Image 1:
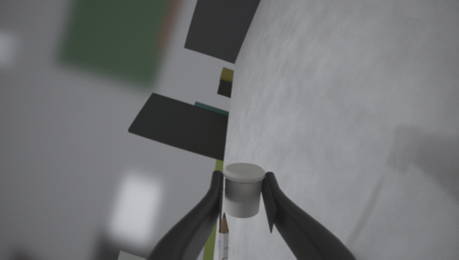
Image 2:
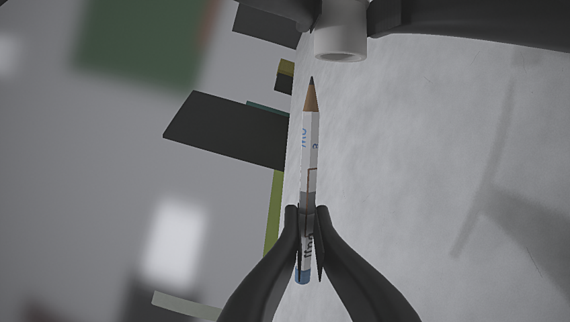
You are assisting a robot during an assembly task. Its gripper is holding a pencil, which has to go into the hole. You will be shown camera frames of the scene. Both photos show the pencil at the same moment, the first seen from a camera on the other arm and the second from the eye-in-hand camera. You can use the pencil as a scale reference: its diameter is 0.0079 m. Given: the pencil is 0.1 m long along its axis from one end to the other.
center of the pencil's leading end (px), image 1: [224, 212]
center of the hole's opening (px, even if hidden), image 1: [241, 209]
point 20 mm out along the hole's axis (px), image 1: [239, 235]
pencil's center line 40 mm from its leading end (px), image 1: [223, 256]
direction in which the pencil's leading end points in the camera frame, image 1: [0.04, -0.99, -0.13]
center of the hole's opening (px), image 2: [340, 57]
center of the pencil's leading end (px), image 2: [311, 76]
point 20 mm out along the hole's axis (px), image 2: [339, 108]
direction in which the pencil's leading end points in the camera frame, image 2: [0.03, -0.98, -0.20]
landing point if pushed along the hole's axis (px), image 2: [312, 59]
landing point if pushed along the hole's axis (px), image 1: [224, 203]
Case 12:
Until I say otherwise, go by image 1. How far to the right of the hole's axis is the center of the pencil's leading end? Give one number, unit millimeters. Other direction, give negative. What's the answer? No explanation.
-10.6
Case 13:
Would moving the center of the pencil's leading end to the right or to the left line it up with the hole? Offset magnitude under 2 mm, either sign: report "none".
right
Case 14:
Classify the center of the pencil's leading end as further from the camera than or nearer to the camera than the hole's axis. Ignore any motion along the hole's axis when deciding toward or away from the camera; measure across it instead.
further
